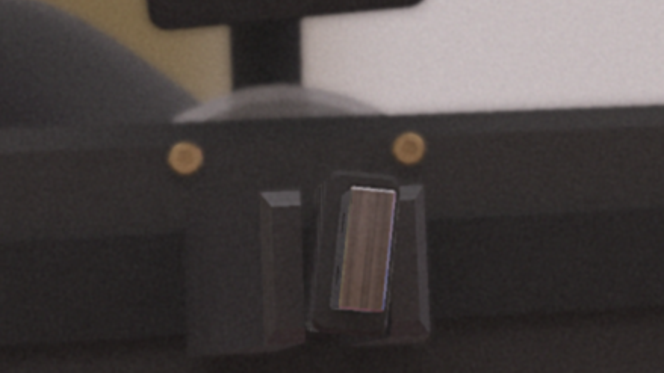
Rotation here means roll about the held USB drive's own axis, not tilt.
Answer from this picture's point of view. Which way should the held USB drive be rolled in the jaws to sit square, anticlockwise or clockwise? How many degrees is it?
8° anticlockwise
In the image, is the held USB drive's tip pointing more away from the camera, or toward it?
Toward
